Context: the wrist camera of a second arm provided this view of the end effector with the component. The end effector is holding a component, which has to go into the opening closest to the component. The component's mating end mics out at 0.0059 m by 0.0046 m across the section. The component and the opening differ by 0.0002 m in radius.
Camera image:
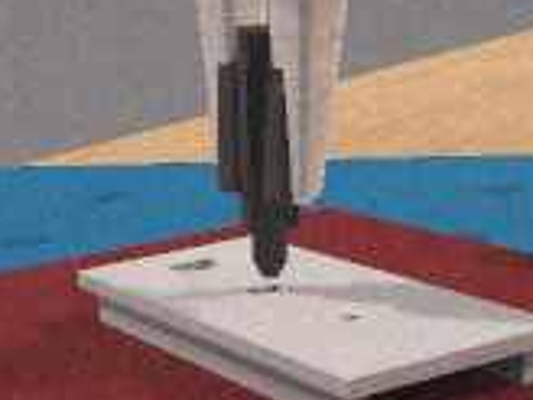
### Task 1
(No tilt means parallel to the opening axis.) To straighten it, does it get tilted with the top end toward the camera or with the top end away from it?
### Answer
Top away
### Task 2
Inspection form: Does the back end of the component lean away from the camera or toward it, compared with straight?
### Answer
The back end leans 8° toward the camera.
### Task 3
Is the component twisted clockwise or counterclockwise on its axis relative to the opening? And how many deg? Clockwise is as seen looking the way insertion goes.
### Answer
Hard to tell from this view: somewhere between 24 degrees clockwise and 19 degrees counterclockwise. A closer look or another angle would help.
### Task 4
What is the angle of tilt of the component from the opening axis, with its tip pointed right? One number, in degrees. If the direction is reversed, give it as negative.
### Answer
-4
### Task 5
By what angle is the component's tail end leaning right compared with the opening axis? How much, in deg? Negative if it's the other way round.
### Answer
4
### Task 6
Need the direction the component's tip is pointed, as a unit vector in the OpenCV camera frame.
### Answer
[0.01, 0.93, 0.38]
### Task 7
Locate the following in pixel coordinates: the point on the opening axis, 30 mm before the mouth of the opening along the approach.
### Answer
[250, 107]
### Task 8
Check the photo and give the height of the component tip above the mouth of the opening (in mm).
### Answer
2 mm
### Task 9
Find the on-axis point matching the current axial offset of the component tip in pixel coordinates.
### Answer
[263, 276]
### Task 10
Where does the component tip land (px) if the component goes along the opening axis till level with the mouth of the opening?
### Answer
[271, 287]
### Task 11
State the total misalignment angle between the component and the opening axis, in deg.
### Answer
9 degrees
